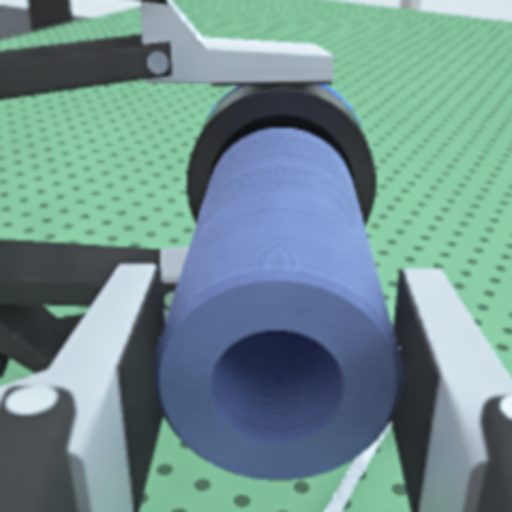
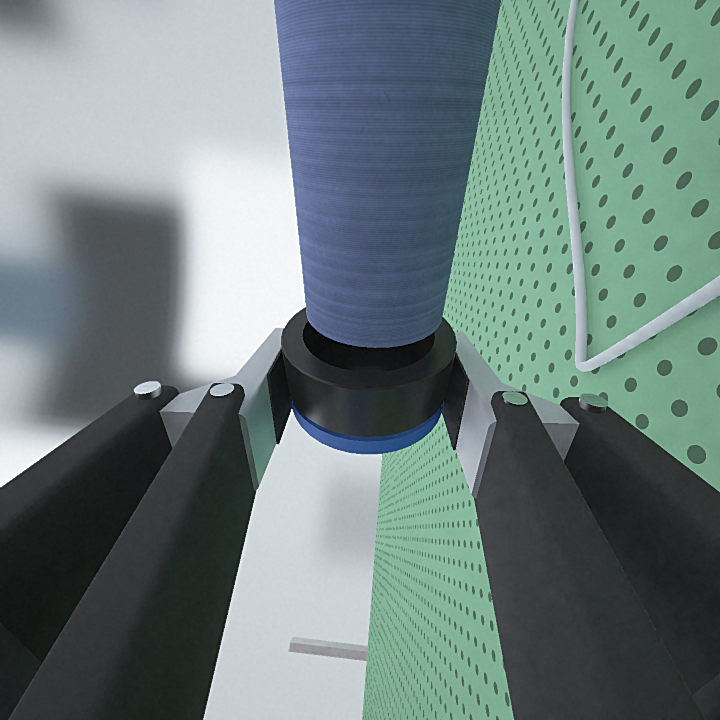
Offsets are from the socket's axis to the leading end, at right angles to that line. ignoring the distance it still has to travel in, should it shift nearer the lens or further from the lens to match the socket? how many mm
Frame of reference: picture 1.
nearer the lens, 1.3 mm
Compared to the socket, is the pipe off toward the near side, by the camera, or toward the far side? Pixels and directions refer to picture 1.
Toward the far side, 1.3 mm.
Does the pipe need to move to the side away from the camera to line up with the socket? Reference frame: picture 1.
No
